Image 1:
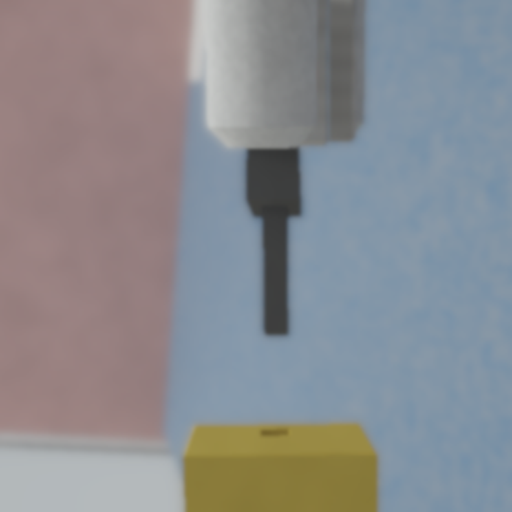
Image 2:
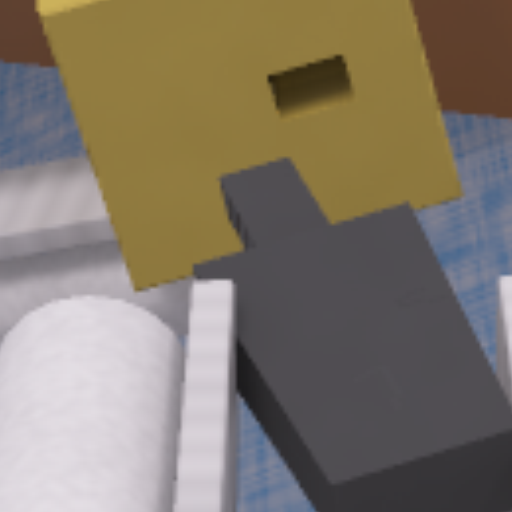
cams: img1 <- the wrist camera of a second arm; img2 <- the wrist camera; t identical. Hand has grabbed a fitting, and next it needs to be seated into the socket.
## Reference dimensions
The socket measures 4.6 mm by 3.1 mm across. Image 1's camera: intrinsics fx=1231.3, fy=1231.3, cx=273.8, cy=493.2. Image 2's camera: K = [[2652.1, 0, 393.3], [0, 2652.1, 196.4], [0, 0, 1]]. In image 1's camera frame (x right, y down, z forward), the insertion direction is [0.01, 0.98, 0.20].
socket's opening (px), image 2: [311, 88]
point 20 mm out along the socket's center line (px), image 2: [348, 234]

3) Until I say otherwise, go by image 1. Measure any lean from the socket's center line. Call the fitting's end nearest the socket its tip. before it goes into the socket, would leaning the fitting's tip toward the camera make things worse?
yes

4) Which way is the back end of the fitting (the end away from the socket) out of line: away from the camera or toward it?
Away from the camera
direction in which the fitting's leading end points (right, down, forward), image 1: [0.01, 1.00, 0.06]
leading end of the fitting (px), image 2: [257, 186]
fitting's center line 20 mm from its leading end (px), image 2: [345, 338]
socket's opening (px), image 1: [275, 432]
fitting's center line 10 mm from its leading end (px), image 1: [275, 236]
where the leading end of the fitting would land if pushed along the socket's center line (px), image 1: [277, 438]
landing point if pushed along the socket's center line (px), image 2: [243, 110]

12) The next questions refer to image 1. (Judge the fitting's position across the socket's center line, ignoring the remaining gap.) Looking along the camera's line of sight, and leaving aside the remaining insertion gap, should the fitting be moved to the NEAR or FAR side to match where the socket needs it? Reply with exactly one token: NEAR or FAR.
FAR
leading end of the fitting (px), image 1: [276, 335]

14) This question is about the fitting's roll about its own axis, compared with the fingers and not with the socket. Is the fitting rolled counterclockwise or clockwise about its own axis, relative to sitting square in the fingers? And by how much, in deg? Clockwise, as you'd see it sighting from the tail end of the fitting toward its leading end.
11 degrees counterclockwise
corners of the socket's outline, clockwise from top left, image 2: [266, 75], [342, 53], [356, 100], [281, 122]
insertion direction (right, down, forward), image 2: [-0.12, -0.42, 0.90]
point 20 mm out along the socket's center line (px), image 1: [273, 243]
